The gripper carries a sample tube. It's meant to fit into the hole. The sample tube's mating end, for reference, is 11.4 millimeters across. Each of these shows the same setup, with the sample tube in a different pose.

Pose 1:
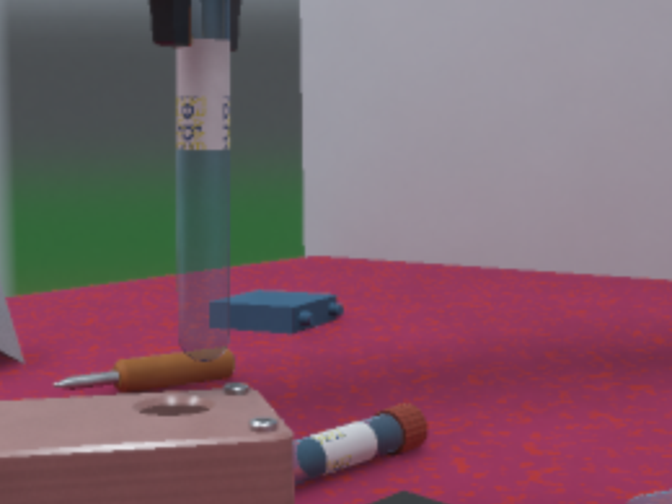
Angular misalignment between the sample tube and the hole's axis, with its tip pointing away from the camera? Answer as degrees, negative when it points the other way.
0

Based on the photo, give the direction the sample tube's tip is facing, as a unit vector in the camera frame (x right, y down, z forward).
[0.00, 1.00, 0.06]

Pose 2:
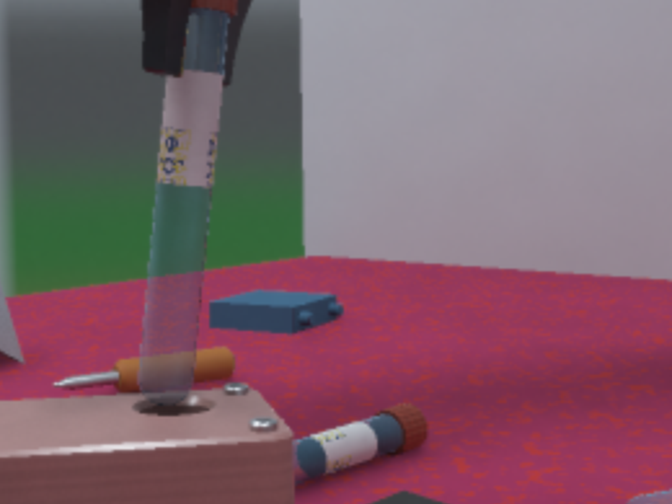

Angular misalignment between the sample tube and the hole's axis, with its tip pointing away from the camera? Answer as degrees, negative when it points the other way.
0

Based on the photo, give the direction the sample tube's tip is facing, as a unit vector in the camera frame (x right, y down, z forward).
[-0.10, 0.99, 0.04]

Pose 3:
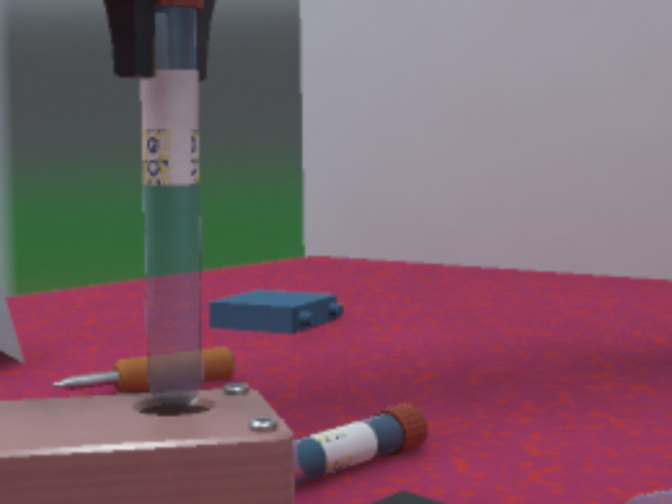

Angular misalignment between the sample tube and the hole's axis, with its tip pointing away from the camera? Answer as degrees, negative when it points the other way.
0

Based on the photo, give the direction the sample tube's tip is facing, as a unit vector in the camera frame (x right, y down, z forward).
[0.02, 1.00, 0.05]

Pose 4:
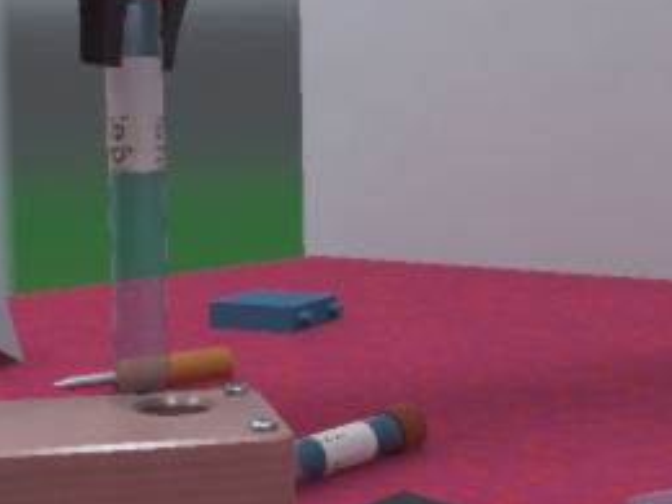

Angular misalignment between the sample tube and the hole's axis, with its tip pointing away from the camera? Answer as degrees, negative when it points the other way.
-2

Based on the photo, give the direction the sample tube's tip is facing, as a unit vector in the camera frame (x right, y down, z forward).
[0.02, 1.00, 0.02]

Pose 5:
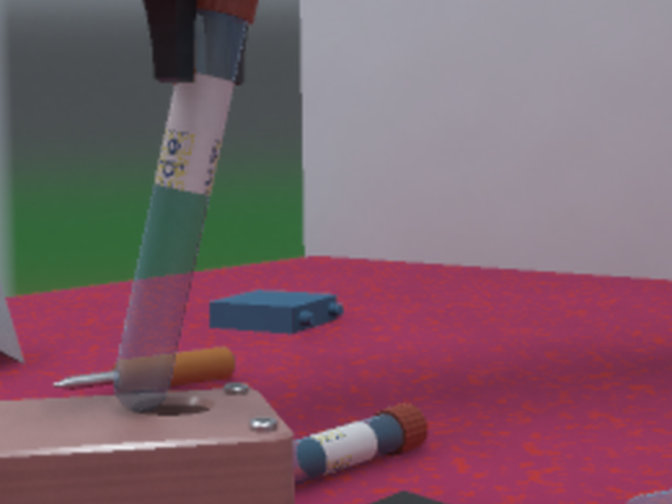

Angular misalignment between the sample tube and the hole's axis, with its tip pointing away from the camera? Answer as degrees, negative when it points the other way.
0

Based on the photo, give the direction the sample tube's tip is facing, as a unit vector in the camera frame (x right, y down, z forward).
[-0.21, 0.98, 0.03]

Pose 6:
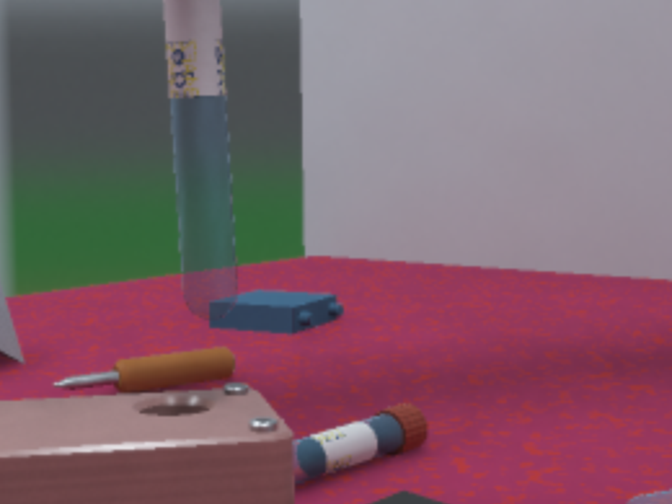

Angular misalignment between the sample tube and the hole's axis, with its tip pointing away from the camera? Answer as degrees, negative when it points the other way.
+1

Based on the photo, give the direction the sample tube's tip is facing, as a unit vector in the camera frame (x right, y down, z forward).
[0.06, 1.00, 0.06]

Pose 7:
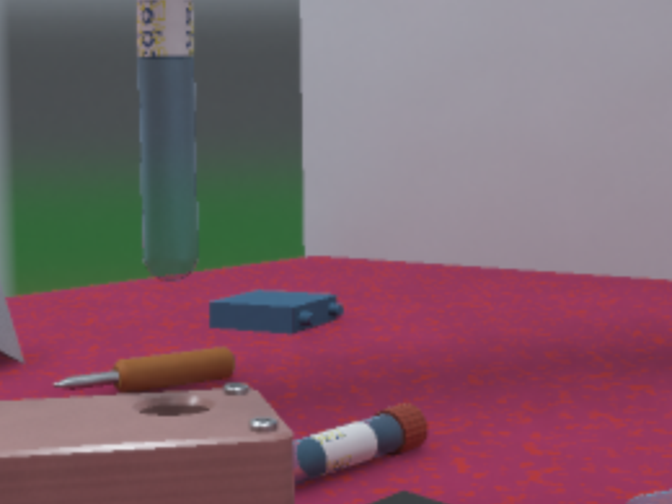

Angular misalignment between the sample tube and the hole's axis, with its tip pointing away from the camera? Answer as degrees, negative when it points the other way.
0

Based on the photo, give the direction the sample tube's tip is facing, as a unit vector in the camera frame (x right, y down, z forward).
[0.02, 1.00, 0.05]

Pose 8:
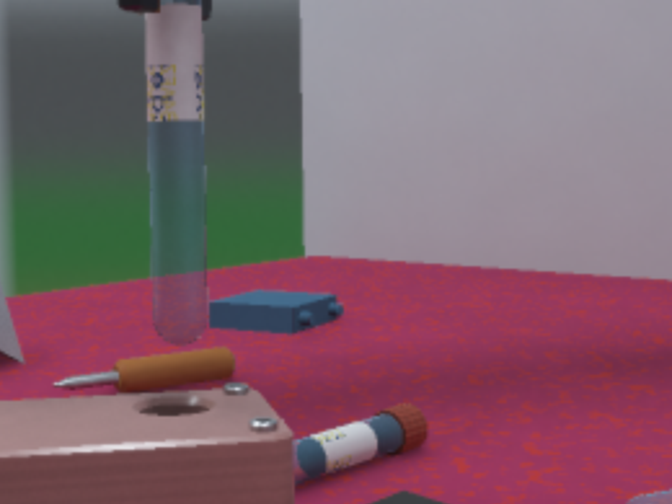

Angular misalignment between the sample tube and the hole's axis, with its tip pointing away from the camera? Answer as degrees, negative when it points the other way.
0

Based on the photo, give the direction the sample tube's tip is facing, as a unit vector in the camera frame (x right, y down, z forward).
[0.02, 1.00, 0.05]
